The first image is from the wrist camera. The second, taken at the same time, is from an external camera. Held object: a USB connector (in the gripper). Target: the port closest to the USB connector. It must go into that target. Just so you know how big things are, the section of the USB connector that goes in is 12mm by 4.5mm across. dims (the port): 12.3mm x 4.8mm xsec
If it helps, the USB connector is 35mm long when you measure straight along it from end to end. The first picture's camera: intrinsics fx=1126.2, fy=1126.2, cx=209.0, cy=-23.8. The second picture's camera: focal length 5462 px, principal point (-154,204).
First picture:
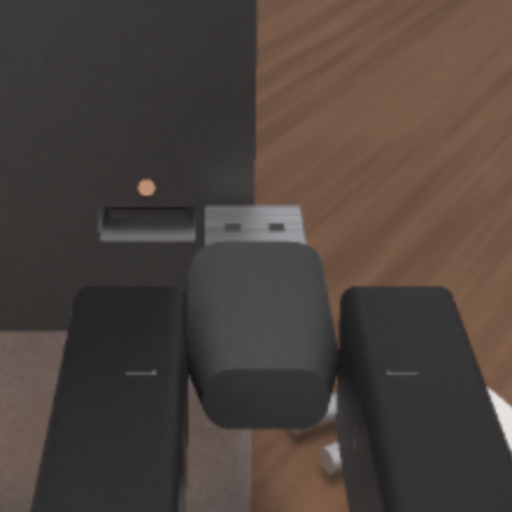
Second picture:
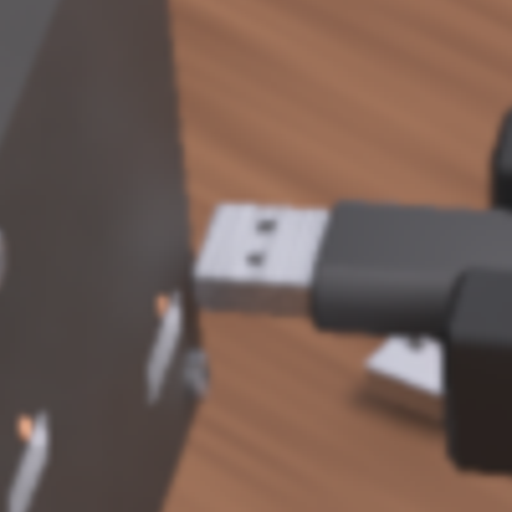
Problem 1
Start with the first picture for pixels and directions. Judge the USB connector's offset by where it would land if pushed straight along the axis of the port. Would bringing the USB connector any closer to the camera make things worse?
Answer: Yes
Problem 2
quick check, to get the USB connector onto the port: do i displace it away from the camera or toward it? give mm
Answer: away from the camera, 1 mm
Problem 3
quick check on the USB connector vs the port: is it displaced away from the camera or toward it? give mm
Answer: toward the camera, 1 mm
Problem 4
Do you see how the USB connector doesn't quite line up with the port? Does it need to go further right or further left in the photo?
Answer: It needs to go further left.
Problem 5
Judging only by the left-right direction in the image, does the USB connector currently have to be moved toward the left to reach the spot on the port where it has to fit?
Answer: Yes
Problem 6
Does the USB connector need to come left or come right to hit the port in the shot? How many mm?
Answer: Left, 13 mm
